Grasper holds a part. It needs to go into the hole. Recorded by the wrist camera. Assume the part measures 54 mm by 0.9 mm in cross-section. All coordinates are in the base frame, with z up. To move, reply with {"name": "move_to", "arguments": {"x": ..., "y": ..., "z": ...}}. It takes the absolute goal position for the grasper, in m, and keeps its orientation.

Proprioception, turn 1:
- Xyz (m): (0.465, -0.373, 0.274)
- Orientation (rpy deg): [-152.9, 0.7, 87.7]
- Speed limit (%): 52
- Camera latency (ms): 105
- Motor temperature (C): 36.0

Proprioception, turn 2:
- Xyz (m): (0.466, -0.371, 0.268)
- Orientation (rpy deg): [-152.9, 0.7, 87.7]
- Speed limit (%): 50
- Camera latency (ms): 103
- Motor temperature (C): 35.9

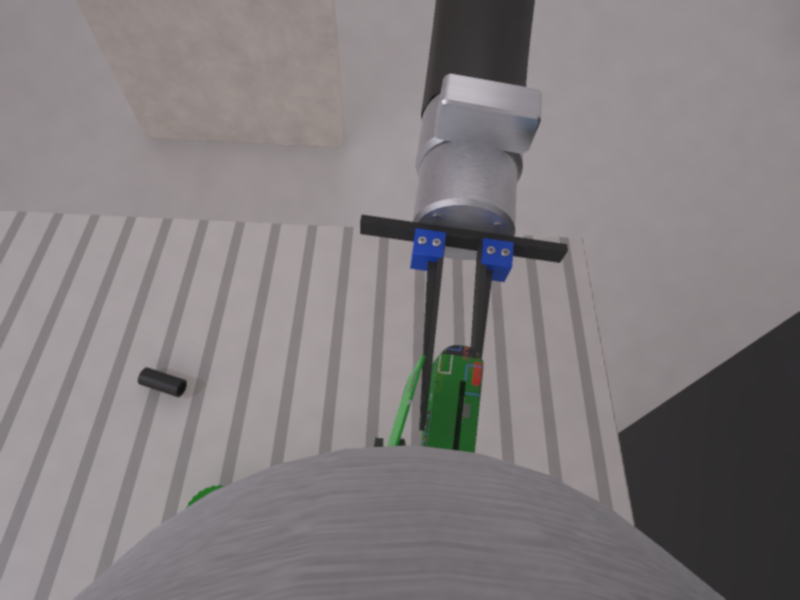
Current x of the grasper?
0.466

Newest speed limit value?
50%

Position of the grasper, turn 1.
(0.465, -0.373, 0.274)
